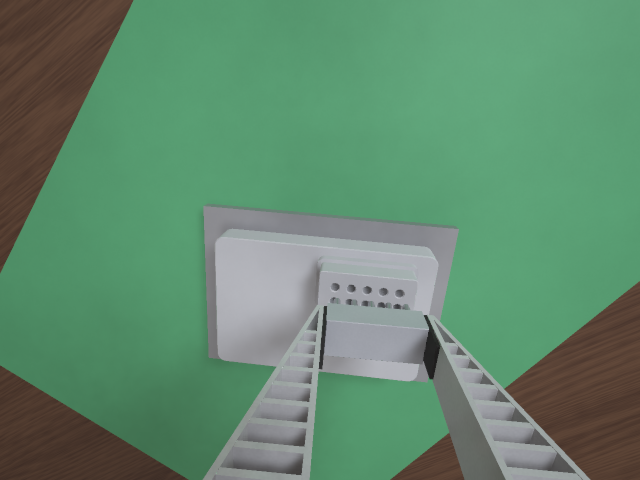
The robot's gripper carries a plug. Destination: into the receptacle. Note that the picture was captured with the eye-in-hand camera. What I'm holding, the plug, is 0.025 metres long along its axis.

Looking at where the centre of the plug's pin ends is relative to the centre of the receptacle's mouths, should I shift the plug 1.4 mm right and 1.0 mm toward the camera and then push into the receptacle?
No. That move goes the wrong way. Move the plug 1.4 mm left and 1.0 mm toward the camera. Then slide it straight in.
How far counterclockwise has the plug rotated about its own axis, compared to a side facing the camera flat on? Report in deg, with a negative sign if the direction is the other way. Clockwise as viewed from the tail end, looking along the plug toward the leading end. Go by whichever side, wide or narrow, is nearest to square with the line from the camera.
-14
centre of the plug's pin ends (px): (370, 311)
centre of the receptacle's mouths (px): (366, 298)
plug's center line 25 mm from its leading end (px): (375, 342)
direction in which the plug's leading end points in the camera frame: [0.05, -0.33, 0.94]
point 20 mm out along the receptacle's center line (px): (367, 319)
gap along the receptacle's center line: 11.6 mm
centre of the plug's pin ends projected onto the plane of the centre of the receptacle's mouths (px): (369, 299)
